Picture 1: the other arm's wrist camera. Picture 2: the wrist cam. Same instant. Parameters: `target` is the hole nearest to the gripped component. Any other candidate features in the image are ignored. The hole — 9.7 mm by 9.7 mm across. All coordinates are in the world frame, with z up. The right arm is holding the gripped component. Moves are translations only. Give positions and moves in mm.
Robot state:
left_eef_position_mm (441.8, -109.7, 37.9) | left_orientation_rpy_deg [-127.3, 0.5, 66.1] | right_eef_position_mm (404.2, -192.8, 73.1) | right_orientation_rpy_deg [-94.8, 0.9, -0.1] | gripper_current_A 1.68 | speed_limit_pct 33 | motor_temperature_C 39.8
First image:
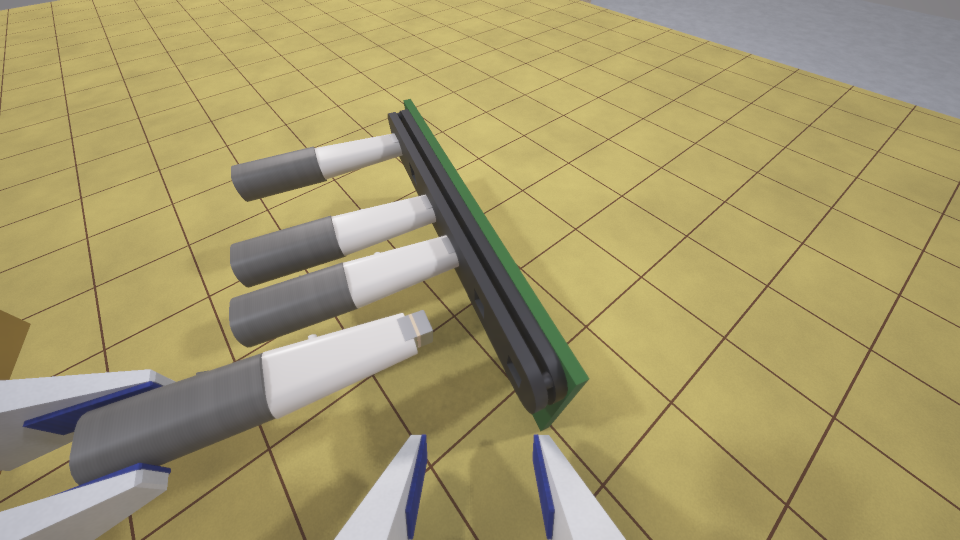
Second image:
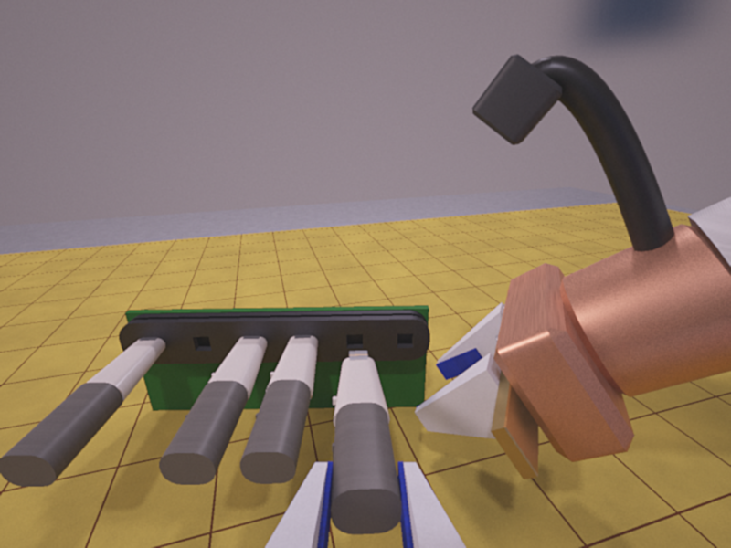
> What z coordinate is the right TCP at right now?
73.1 mm

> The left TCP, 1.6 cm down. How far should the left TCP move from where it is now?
(0.0, 0.0, -16.0)
